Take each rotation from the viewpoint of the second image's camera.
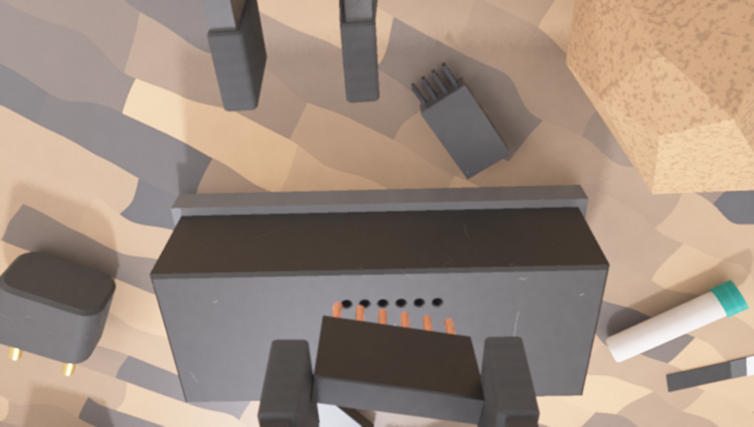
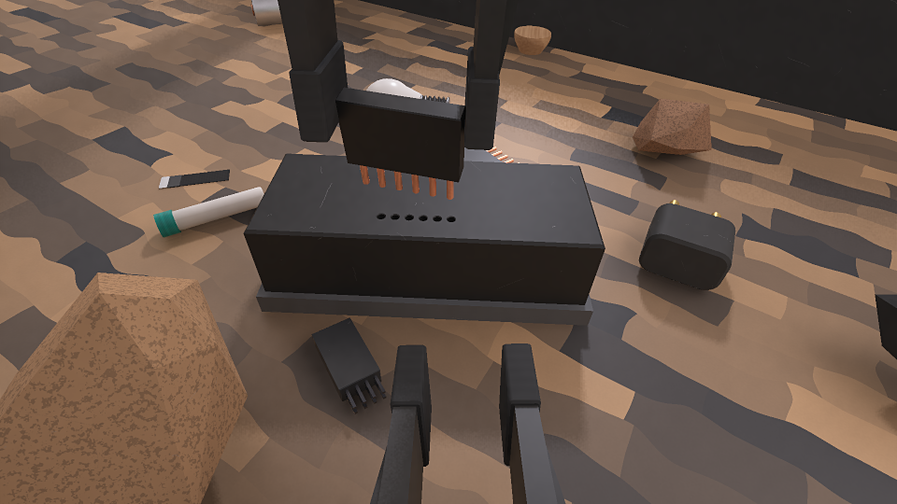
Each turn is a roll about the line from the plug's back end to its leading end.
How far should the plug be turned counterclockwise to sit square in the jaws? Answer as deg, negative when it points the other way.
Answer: 11

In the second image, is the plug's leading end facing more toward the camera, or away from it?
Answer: Away

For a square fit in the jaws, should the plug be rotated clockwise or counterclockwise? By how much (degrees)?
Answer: 11 degrees counterclockwise
